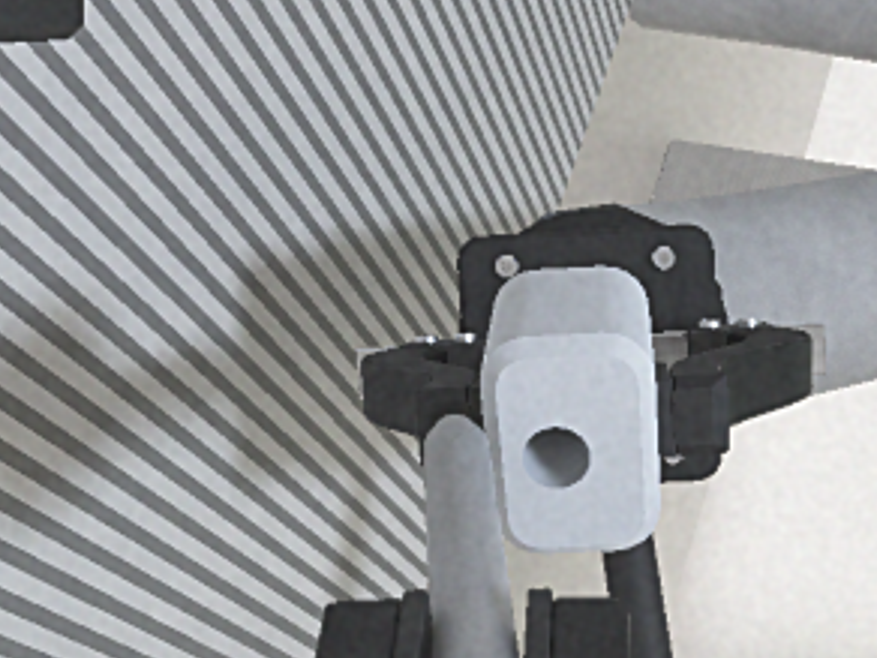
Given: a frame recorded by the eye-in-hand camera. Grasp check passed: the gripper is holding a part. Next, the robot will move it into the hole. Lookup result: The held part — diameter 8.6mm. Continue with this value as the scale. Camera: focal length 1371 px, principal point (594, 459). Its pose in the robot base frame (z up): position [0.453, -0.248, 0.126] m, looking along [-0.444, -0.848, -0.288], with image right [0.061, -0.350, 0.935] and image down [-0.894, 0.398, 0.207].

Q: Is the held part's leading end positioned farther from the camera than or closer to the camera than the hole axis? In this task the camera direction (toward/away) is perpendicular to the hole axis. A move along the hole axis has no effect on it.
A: Closer
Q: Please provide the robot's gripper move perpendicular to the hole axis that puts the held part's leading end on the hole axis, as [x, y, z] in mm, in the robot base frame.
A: [-3.1, -4.7, 12.7]
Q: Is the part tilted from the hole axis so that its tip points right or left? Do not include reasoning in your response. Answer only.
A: Left
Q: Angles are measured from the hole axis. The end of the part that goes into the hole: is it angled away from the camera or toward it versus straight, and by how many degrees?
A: Away from the camera, 1.5°
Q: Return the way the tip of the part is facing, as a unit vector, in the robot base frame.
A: [-0.01, -0.88, -0.47]
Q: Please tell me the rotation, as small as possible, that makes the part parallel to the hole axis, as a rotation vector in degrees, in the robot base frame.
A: [-7, 0, 1]
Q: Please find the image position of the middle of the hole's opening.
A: (556, 458)
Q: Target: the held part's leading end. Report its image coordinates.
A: (454, 433)
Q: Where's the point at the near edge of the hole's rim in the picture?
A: (561, 427)
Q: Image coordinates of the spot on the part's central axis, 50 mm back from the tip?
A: (474, 643)
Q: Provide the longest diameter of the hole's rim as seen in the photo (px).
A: 69 px
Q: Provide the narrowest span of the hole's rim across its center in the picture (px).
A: 61 px
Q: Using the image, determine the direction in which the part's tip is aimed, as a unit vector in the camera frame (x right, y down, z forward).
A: [-0.13, -0.44, 0.89]
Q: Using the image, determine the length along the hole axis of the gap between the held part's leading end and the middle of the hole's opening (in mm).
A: 0.6 mm
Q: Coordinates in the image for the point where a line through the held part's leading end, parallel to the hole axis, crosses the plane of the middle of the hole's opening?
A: (455, 431)
